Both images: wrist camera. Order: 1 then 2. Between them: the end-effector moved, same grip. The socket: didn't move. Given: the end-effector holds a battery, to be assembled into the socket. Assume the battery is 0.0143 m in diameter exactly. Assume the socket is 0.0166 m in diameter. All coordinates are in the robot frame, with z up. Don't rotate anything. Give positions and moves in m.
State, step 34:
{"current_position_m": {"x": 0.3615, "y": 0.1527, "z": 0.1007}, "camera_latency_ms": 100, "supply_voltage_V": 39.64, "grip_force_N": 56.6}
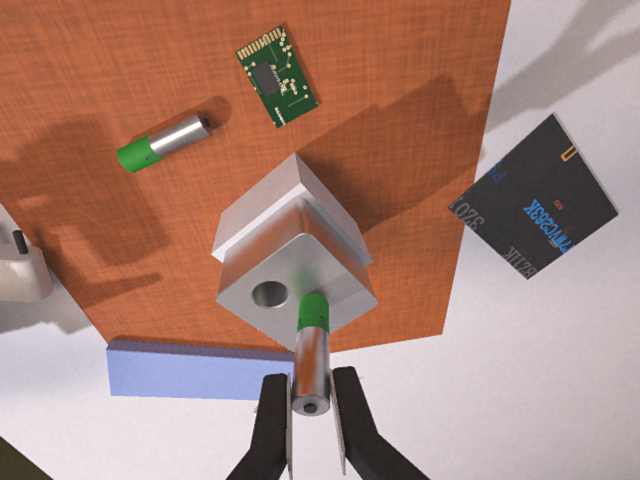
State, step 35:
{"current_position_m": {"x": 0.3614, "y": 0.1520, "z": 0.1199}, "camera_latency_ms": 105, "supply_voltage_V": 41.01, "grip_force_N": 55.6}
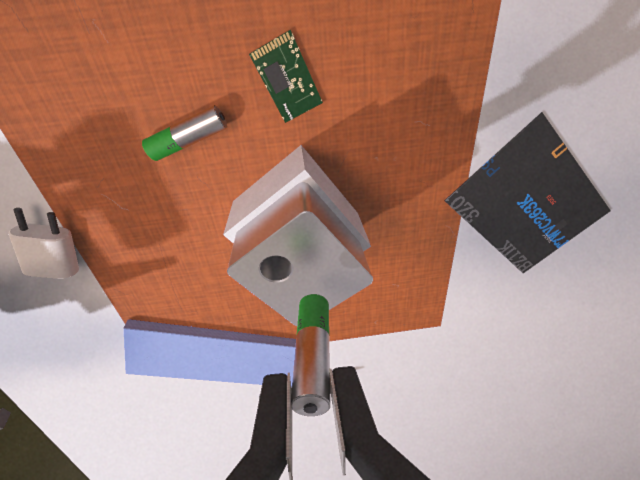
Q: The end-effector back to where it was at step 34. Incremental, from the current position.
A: {"x": 0.0001, "y": 0.0007, "z": -0.0192}
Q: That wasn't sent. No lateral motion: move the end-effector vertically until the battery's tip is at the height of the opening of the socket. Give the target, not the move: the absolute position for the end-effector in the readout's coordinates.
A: {"x": 0.3614, "y": 0.1520, "z": 0.0998}
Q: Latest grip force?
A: 55.6 N
